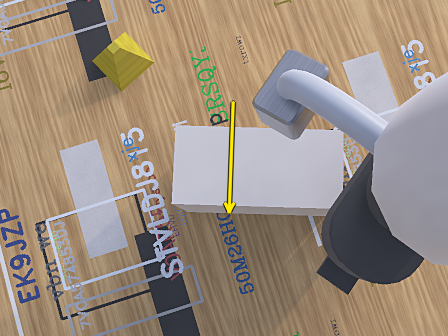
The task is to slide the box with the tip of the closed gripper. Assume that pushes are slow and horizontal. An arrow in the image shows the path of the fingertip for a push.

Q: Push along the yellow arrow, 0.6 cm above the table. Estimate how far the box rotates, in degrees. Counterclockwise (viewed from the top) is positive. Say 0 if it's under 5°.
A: 56
